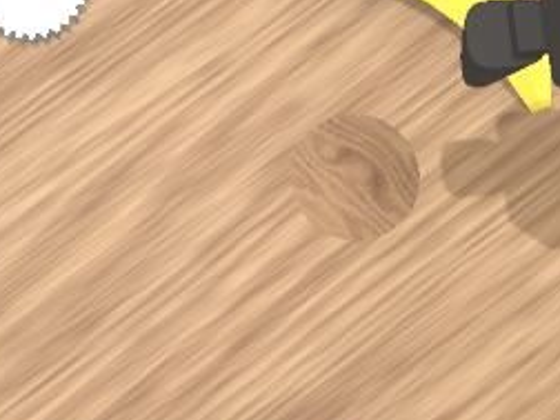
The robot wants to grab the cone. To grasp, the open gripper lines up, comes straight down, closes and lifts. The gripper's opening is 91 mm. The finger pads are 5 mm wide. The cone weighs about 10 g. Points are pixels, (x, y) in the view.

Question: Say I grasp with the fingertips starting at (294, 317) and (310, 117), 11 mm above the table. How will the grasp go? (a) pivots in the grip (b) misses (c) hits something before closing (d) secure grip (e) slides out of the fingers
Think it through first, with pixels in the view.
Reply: Way in: clear.
Between the pads: nothing. They close 6 mm short of it.
Answer: b
